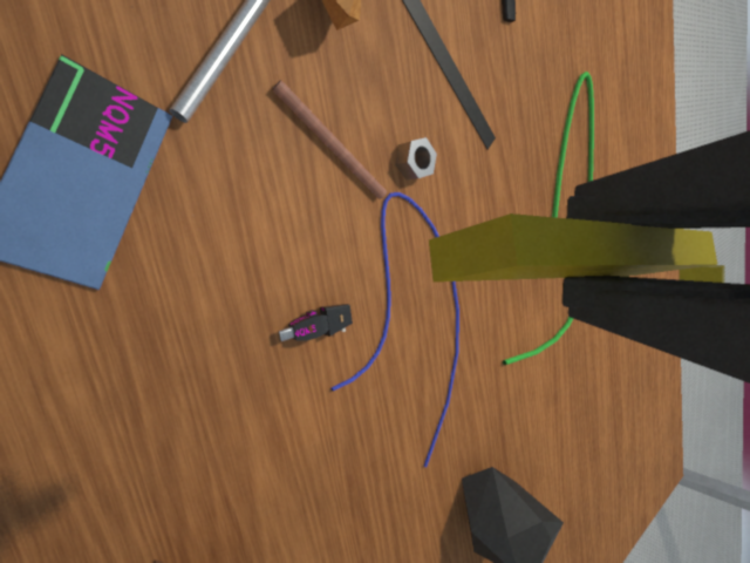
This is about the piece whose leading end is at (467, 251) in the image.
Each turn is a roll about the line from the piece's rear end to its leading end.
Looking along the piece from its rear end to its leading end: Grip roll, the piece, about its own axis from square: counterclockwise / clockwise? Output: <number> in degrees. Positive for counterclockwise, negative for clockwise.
-11.8
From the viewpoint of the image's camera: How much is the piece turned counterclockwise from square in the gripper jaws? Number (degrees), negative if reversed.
11.8
